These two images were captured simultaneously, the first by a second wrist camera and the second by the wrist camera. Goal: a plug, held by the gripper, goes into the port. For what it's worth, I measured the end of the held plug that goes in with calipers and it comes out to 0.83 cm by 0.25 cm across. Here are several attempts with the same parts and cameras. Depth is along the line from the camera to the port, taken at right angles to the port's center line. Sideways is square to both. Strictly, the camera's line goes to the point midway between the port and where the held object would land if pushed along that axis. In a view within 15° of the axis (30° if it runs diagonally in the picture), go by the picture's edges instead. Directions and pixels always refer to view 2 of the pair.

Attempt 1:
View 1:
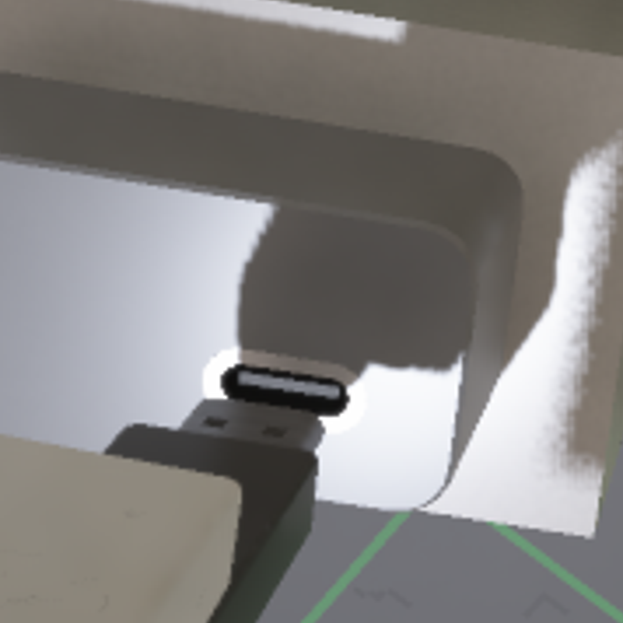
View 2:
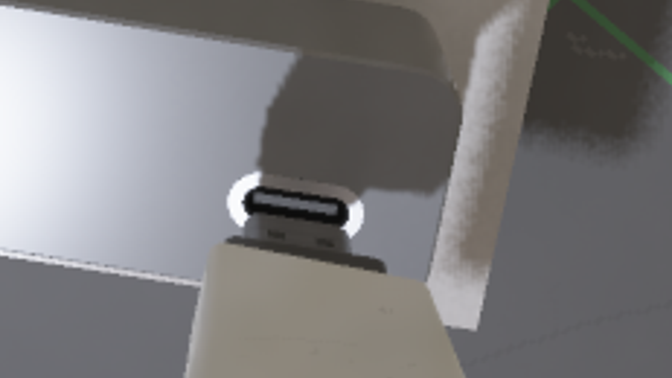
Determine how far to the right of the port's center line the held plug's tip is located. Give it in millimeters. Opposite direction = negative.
0

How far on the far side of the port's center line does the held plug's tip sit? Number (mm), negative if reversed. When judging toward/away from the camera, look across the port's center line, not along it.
0
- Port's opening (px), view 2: (295, 208)
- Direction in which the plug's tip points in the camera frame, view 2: [0.01, -0.20, 0.98]

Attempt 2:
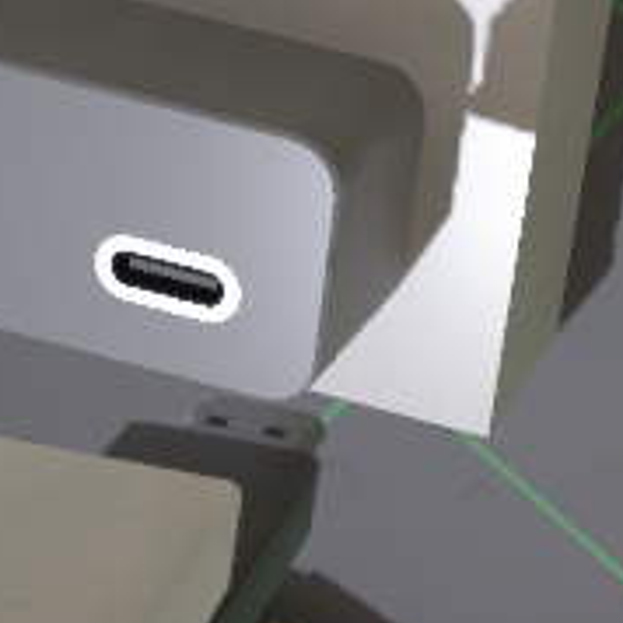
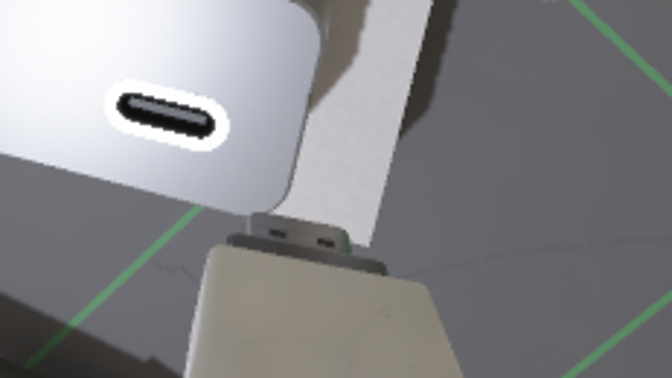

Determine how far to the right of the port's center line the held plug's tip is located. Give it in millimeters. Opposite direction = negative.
13

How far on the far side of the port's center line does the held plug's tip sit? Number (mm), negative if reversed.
0
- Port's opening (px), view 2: (165, 114)
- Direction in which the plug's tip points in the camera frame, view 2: [0.01, -0.20, 0.98]

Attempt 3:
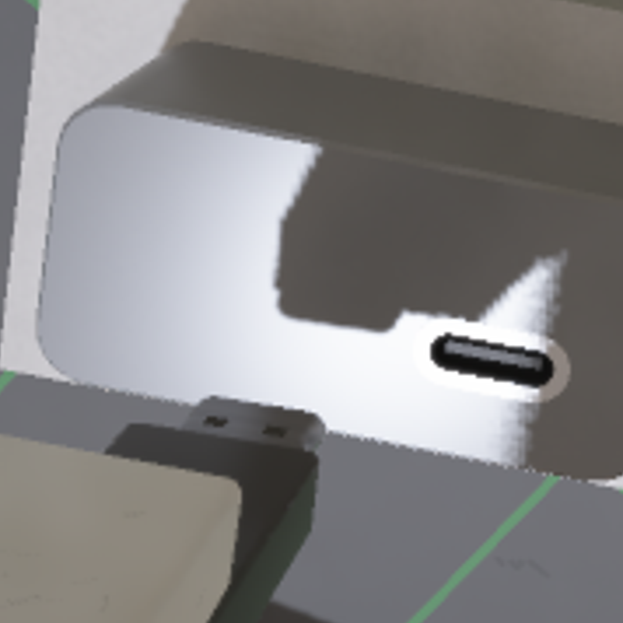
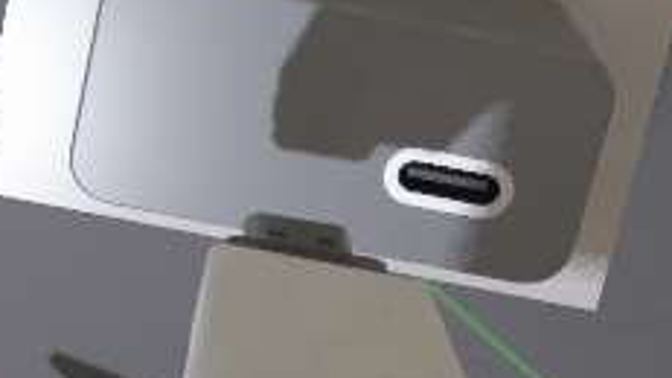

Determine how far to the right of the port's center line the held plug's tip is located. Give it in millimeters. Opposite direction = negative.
-13
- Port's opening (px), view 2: (448, 183)
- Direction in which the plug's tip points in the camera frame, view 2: [0.01, -0.20, 0.98]

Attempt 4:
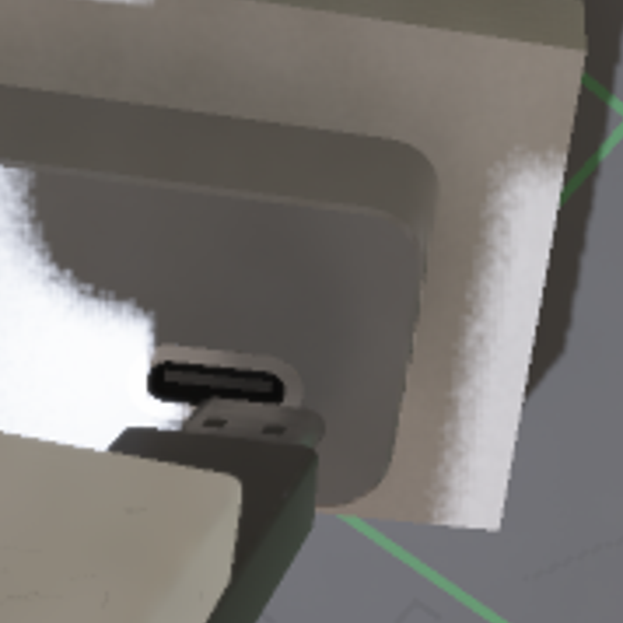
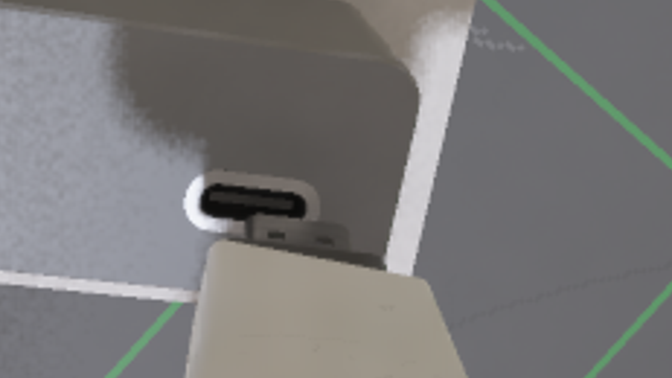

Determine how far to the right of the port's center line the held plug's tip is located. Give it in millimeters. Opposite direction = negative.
2

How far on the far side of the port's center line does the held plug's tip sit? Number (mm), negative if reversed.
3
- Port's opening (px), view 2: (253, 204)
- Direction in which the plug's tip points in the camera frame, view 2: [0.01, -0.20, 0.98]
